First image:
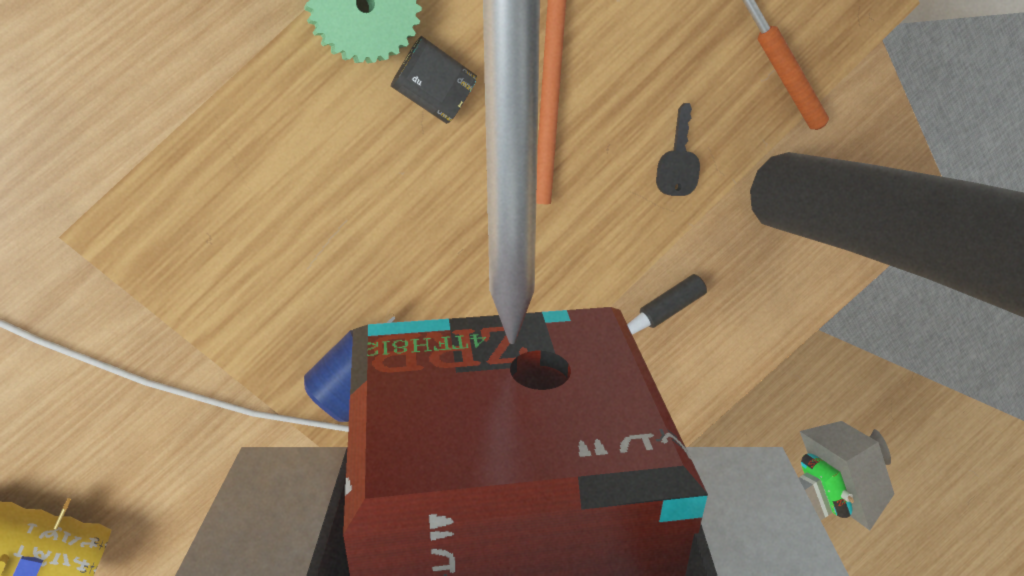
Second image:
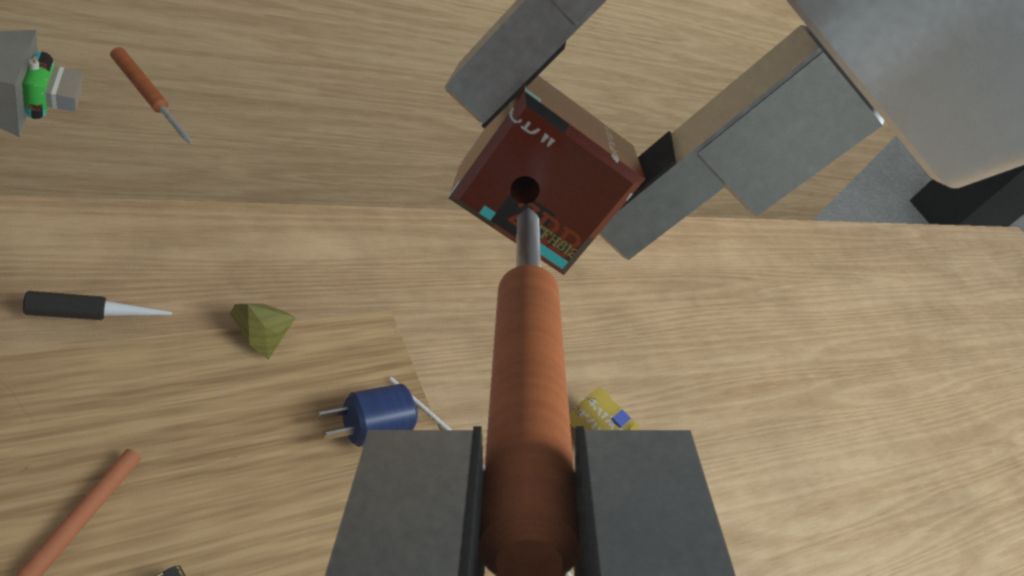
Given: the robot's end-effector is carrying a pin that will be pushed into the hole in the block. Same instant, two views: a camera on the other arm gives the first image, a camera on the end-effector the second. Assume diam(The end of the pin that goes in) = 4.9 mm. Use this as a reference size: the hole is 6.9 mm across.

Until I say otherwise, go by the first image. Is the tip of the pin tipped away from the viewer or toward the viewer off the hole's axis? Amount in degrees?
Away, 1°

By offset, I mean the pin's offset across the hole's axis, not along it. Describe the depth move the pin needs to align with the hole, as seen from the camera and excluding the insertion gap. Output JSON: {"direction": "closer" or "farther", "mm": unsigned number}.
{"direction": "closer", "mm": 2.1}

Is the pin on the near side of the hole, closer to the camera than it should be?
No

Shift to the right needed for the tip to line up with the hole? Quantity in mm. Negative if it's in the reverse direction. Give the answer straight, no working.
3.3

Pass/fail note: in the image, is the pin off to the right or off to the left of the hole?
Off to the left
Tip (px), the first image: (512, 341)
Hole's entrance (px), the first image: (540, 369)
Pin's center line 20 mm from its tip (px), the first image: (511, 181)
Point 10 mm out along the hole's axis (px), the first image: (544, 295)
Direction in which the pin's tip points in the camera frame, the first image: [0.00, 0.82, 0.57]
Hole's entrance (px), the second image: (525, 190)
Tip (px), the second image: (528, 208)
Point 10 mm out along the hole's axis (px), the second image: (523, 205)
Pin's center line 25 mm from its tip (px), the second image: (528, 254)
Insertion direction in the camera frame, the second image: [0.05, -0.46, 0.89]
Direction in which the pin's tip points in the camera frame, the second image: [0.02, -0.46, 0.89]
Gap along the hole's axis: 2.2 mm
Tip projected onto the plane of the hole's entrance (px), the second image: (528, 205)
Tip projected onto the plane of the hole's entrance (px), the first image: (511, 356)
